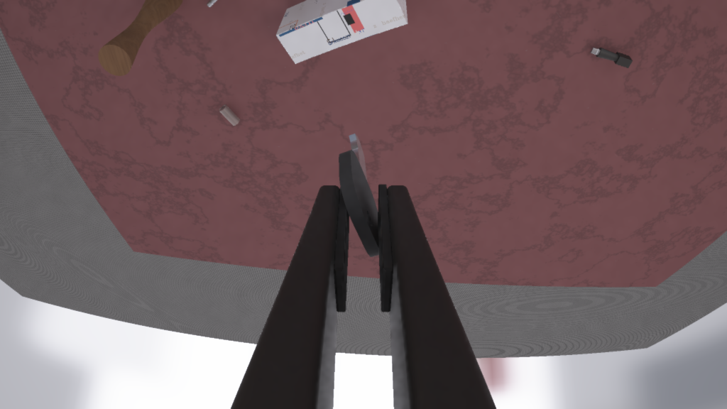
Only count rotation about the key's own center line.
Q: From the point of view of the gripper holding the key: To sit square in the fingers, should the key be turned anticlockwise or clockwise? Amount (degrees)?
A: clockwise, 19.3°
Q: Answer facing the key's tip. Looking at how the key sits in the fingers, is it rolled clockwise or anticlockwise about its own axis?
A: clockwise
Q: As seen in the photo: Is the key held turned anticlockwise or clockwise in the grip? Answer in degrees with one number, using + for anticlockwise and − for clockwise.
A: 19.3
